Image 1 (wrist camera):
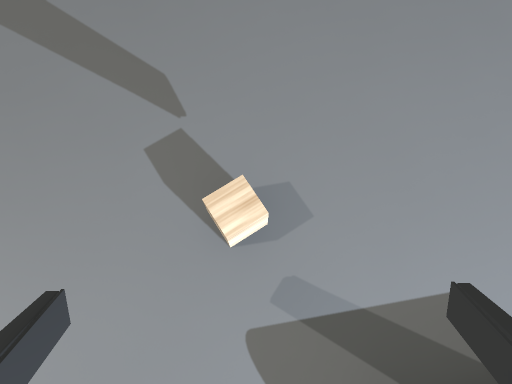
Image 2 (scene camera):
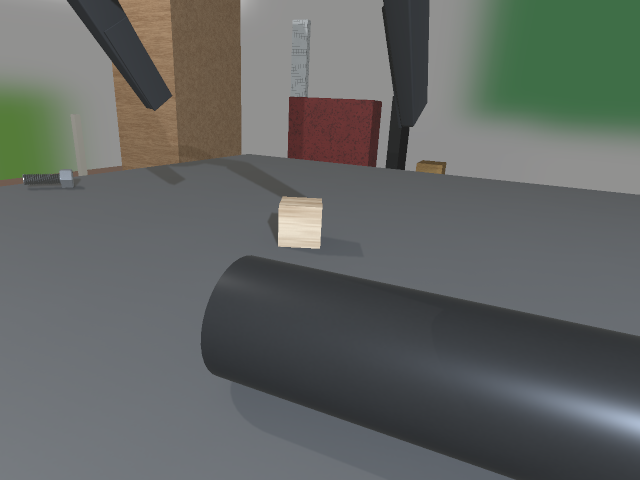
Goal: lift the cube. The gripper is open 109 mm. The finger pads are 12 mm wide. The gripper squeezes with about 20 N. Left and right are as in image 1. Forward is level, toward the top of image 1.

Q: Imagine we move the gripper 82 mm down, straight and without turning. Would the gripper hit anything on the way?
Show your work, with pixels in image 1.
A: Path of the gripper's tip: (258, 302) to (258, 309)
Height above the table: 63 mm to -19 mm
After 61 mm, a finger hits the table at (131, 321).
Answer: Yes.

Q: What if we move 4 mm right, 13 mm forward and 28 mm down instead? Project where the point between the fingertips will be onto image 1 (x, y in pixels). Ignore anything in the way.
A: (269, 269)

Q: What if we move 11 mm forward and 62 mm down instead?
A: (258, 281)

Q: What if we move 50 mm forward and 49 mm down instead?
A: (258, 189)

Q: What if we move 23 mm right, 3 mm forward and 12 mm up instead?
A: (345, 288)

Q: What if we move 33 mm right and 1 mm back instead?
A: (372, 304)
